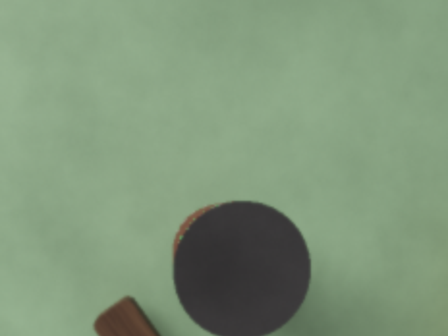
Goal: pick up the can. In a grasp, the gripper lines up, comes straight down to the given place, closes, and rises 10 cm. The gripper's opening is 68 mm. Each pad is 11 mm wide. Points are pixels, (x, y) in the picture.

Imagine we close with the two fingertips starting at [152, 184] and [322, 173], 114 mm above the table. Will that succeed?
No
